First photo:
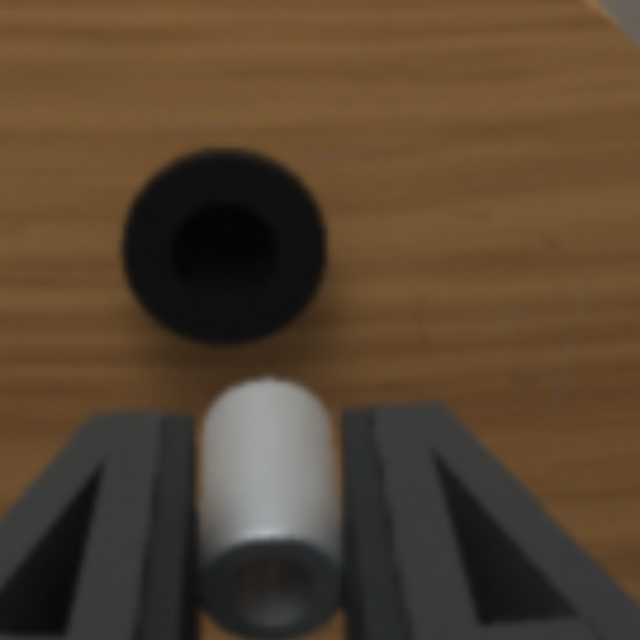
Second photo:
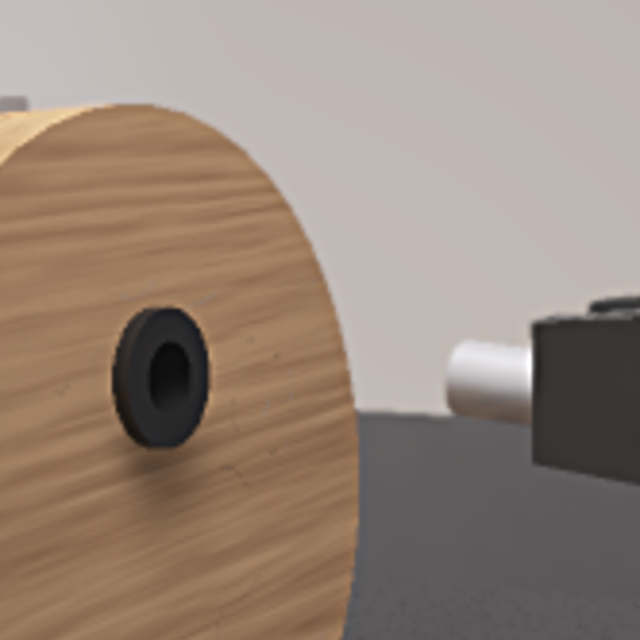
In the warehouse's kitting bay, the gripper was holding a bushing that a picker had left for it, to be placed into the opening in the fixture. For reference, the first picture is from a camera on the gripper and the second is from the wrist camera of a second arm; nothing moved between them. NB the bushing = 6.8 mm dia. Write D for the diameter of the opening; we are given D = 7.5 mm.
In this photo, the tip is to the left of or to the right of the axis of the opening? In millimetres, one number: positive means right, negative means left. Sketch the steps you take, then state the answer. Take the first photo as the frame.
Tip at [267, 434], opening at [224, 252]
Gap along the axis ≈ 31.3 mm
Pushed straight in, it lands at [262, 246]
Its miss has a component of 38.1 px right
Scale that way ≈ 14.51 px/mm
Offset = 38.1 / 14.51 = 2.6 mm
Final answer: +2.6
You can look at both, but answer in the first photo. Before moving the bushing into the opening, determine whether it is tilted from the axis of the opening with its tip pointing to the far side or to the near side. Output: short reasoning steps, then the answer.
If it were straight, the bushing would be seen about 25° from end-on
It's seen about 31° from end-on
Its tail end leans 31 - 25 = 6° to the far side, so its tip points to the near side
Final answer: near side
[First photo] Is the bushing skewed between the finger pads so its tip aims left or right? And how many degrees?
0 deg
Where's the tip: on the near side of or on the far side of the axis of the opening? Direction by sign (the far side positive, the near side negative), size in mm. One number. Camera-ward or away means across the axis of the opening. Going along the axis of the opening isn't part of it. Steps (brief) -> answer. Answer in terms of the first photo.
The first photo: tip at [267, 434], opening at [224, 252]
The second photo: tip at [461, 378], opening at [170, 378]
Let g be the gap along the axis, d the offset away from the first photo's camera, and s the offset to the right in the first photo
s ≈ 2.6 mm
In the first photo it looks 9.8 mm out along the axis: 0.33 g + 0.94 d - 0.03 s = 9.8
In the second photo it looks 26.8 mm out along the axis: 0.81 g + 0.09 d + 0.58 s = 26.8
Solving: g = 31.3 mm, d = -0.5 mm
Final answer: -0.5
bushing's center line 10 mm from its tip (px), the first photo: [270, 538]
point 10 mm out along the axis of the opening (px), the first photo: [222, 303]
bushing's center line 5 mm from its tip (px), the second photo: [511, 385]
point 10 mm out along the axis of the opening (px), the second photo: [253, 381]
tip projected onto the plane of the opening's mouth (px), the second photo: [184, 370]
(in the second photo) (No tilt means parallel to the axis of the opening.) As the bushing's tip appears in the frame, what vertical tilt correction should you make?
Tip tilted down
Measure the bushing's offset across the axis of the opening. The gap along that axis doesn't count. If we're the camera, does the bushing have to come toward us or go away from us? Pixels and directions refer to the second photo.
toward us
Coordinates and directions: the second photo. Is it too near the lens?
No
